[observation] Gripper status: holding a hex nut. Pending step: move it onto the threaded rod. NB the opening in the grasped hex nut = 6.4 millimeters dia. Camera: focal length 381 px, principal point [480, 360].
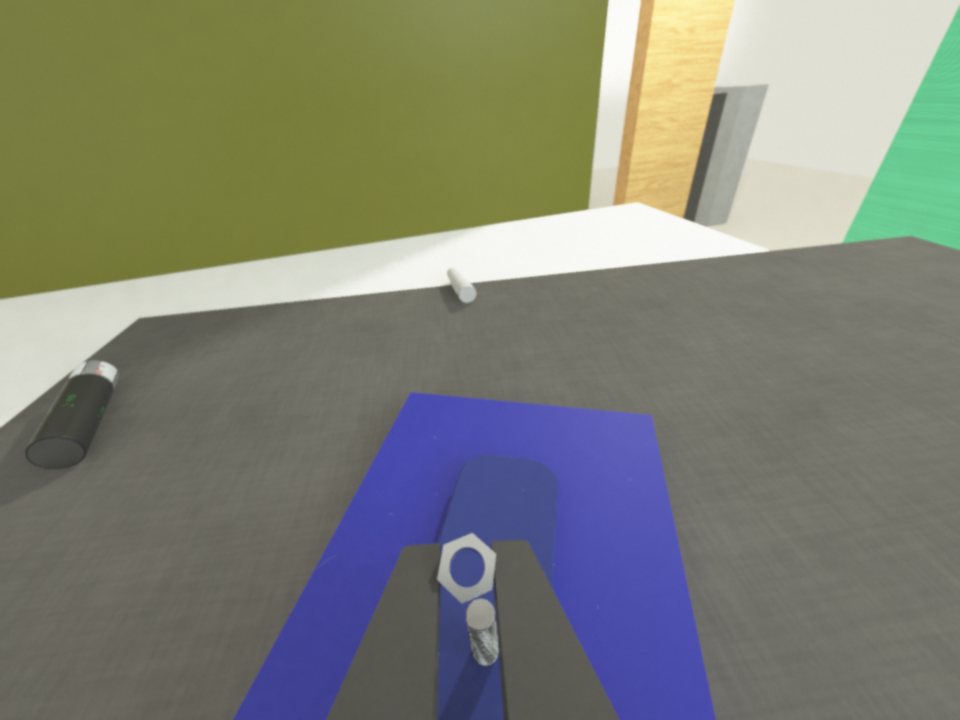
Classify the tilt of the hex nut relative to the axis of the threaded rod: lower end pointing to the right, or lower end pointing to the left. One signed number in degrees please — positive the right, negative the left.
-1

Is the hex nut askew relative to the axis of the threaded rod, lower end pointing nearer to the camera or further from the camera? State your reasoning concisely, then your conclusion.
If it were straight, the hex nut would be seen about 26° from end-on
It's seen about 5° from end-on
Its top leans 26 - 5 = 21° nearer to the camera, so its lower end points further from the camera
=> further

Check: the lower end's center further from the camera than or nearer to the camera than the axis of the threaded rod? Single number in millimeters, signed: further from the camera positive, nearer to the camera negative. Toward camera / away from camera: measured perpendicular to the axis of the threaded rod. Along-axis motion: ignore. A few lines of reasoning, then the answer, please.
Lower end at [467, 569], threaded rod at [480, 613]
Gap along the axis ≈ 12.4 mm
Pushed straight on, it lands at [472, 598]
Its miss has a component of 16.7 px further from the camera
Scale that way ≈ 5.39 px/mm
Offset = 16.7 / 5.39 = 3.1 mm
=> 3.1
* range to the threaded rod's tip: 9.2 cm
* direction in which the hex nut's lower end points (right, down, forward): [-0.03, 0.55, 0.83]
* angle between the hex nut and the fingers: 66°
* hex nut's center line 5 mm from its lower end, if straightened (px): [464, 555]
